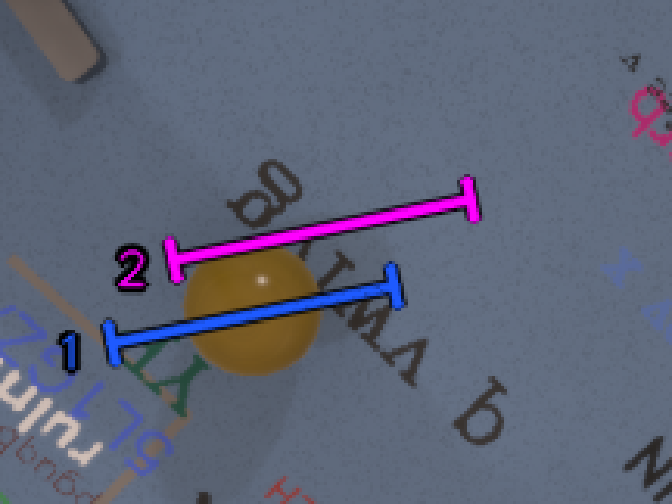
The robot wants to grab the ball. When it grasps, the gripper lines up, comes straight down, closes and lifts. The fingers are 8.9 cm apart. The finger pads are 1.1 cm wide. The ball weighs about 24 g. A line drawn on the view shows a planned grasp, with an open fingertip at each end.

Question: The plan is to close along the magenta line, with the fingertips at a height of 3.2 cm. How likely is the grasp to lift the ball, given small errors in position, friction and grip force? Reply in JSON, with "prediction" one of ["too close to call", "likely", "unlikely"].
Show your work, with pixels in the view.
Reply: Open fingertips: (173, 260) and (470, 199)
Way in: clear.
The fingers overlap it by 0.4 cm from their tips.
They only catch its edge, so the first finger pushes it aside.
Answer: {"prediction": "unlikely"}
